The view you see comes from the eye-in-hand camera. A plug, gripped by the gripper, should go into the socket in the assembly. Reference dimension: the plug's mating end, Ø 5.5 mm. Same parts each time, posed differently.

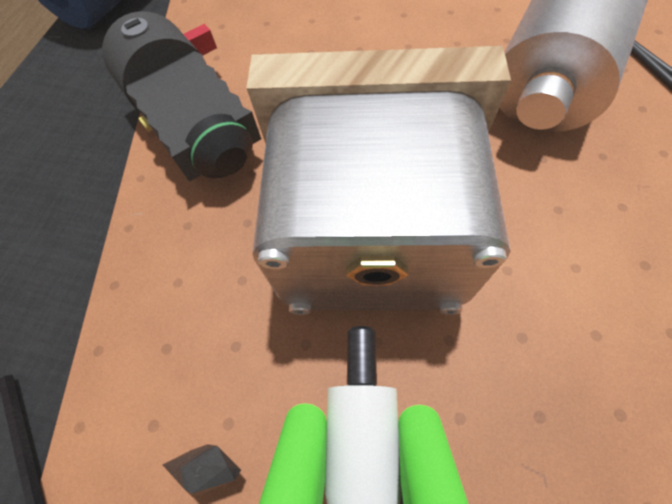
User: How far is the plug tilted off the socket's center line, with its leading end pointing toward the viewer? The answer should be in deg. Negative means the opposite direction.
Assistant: 0.0
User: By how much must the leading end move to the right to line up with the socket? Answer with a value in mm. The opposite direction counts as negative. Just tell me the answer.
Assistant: 3.3
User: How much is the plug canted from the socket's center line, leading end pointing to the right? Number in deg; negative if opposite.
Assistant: 0.0
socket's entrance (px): (377, 276)

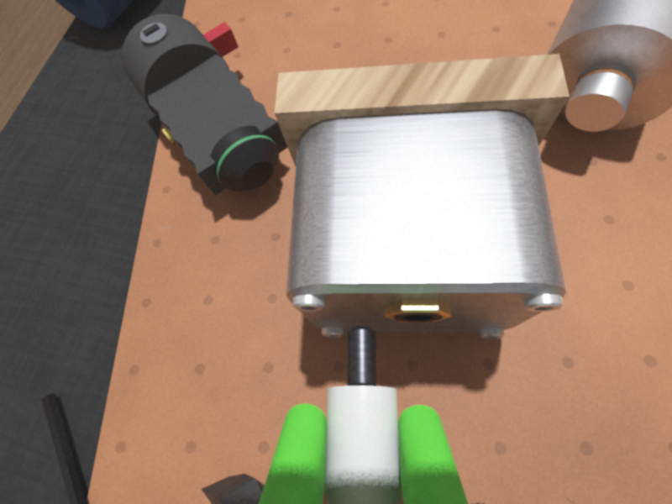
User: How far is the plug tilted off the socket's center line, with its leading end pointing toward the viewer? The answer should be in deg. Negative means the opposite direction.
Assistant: -3.9
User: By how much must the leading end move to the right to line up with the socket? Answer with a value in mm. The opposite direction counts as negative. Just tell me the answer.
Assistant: 10.8
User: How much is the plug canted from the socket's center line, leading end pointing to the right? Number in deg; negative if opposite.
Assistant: -1.1
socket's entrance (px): (417, 317)

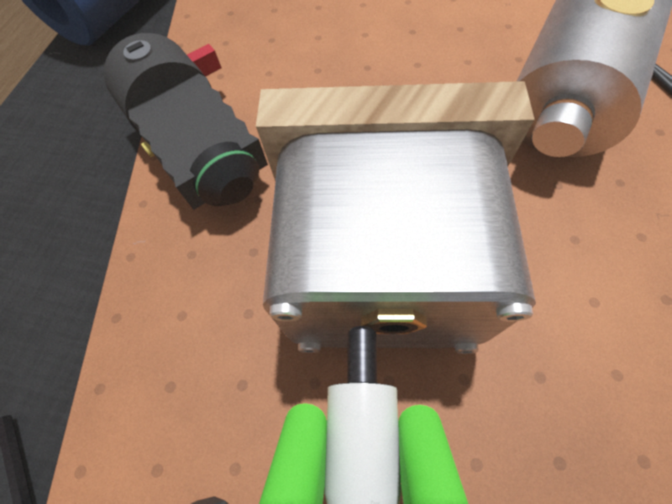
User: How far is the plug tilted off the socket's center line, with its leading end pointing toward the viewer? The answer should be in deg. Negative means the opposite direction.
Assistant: -2.8
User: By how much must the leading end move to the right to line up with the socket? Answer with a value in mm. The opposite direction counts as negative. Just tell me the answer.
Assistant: 6.2
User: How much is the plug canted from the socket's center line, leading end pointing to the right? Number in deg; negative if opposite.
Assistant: 0.1
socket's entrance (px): (394, 328)

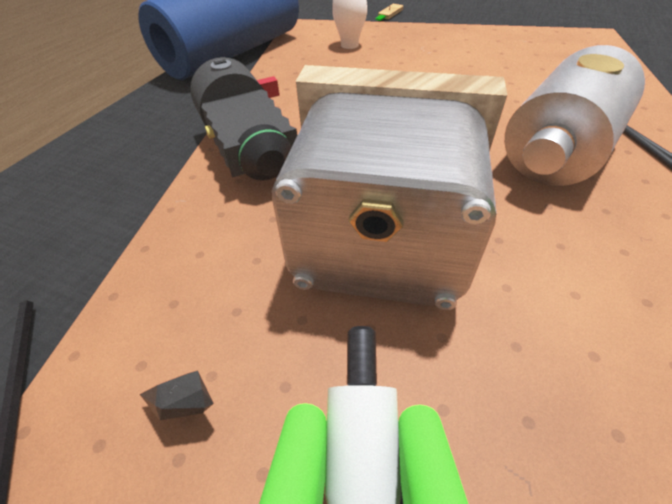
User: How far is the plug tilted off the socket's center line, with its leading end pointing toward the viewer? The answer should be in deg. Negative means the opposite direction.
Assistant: 16.0
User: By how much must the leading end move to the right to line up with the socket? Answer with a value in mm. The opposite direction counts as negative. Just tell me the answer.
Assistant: -0.9
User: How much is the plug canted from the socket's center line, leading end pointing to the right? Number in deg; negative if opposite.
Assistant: -10.4
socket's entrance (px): (375, 225)

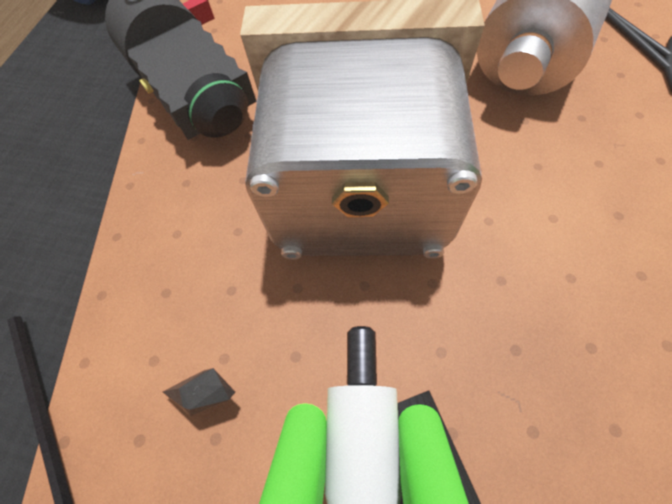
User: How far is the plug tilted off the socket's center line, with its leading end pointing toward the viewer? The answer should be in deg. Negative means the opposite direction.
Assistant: 0.0
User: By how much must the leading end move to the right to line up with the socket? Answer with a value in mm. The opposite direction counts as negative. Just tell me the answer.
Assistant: 0.0
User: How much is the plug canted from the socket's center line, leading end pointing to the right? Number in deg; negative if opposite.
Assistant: 0.0
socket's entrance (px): (360, 205)

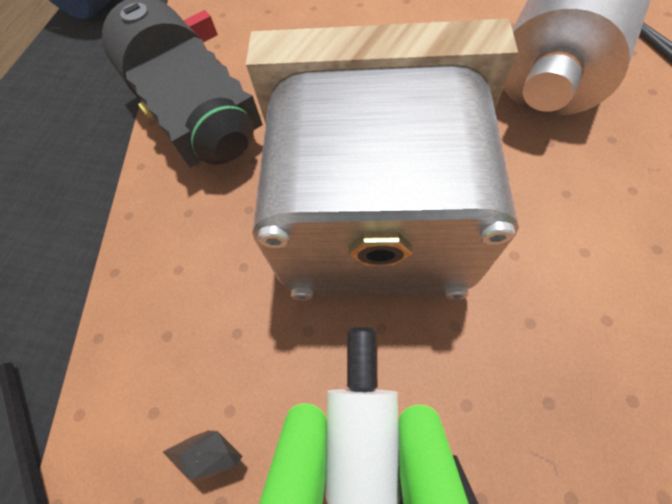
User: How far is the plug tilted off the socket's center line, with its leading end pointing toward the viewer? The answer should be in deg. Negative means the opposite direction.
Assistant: 8.6
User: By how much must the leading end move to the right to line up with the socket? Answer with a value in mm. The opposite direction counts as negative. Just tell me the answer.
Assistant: 3.8
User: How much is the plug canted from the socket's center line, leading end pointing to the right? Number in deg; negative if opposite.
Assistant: 0.6
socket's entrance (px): (380, 255)

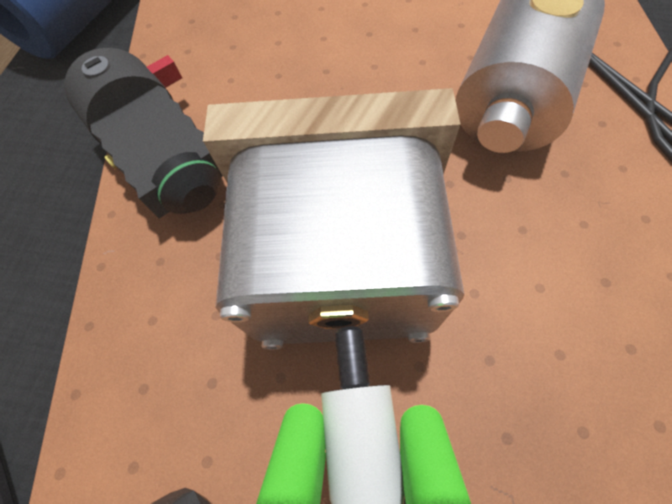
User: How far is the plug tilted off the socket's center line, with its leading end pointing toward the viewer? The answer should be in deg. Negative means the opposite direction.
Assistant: 1.2
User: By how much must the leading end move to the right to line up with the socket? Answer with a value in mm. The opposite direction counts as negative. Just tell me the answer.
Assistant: -1.9
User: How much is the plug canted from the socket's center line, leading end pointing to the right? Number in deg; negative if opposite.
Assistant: -3.9
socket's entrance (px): (338, 323)
